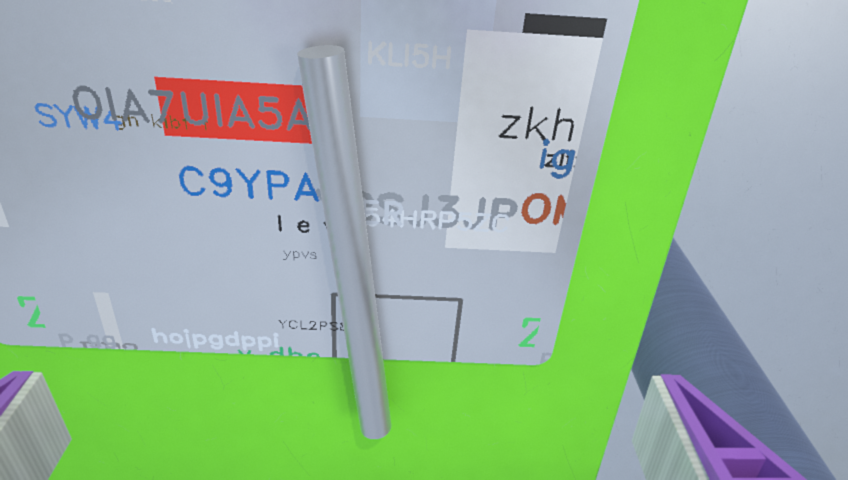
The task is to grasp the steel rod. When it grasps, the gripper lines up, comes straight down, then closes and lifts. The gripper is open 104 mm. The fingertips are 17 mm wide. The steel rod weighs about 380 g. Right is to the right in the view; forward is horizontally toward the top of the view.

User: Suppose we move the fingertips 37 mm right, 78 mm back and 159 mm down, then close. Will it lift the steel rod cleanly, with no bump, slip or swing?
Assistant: No.

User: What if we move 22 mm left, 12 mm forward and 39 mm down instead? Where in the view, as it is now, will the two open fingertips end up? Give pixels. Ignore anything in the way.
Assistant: (29, 233) and (499, 238)

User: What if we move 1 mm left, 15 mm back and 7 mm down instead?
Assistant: (95, 427) and (609, 429)

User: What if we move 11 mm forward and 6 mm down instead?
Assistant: (57, 336) and (643, 340)
